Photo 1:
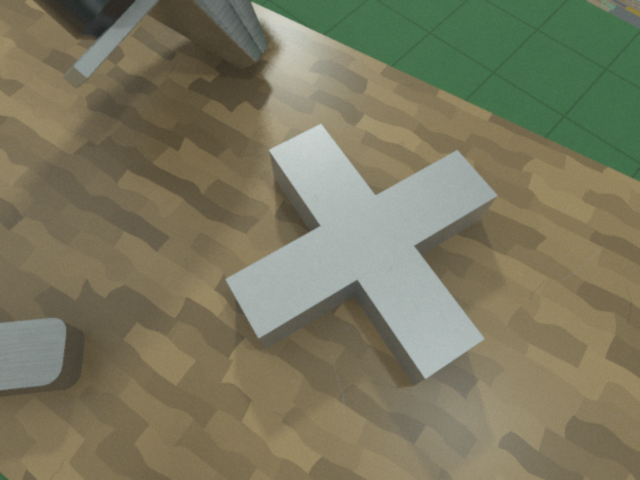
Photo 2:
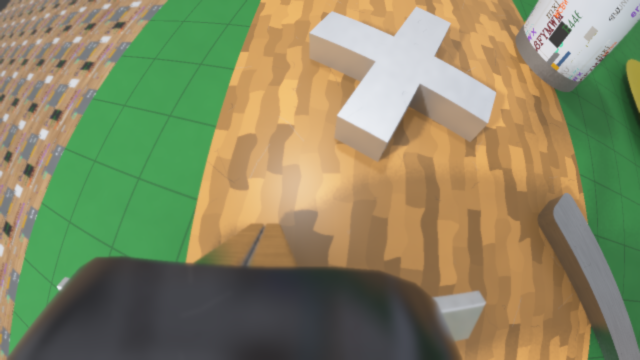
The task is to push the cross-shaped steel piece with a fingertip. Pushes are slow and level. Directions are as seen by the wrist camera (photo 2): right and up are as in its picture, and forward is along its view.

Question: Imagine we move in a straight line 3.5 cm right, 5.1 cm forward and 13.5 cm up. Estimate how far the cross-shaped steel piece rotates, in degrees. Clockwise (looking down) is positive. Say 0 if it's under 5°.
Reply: 37
